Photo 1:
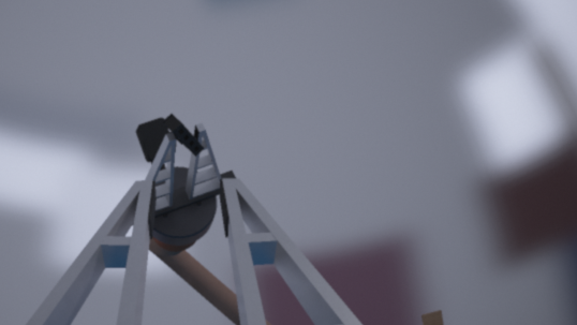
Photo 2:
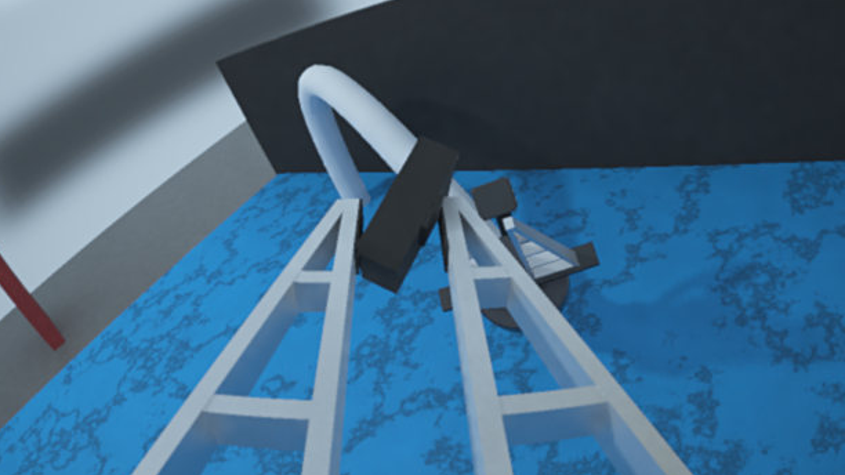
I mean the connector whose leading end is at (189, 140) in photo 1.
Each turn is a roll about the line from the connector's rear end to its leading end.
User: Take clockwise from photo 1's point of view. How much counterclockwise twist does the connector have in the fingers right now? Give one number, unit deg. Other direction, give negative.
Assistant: 28.1

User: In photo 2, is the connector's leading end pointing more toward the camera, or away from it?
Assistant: away

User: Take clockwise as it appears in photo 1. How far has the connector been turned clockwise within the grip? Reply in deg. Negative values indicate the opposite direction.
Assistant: -28.1
